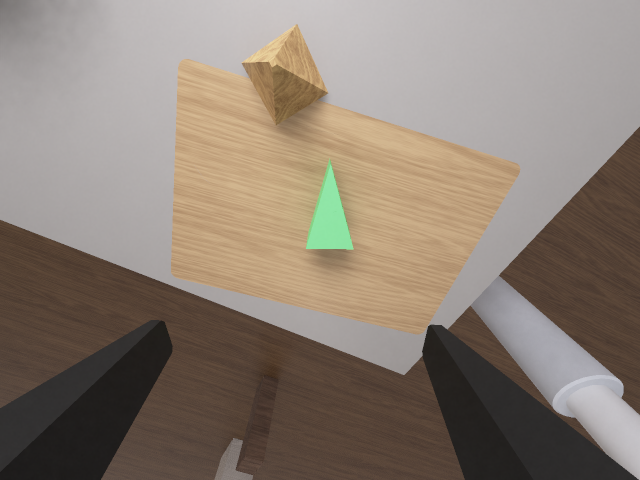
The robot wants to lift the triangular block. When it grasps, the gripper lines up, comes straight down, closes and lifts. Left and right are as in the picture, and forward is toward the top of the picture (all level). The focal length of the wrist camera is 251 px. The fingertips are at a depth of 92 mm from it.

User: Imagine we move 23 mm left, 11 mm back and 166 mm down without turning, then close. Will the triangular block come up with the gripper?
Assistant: No
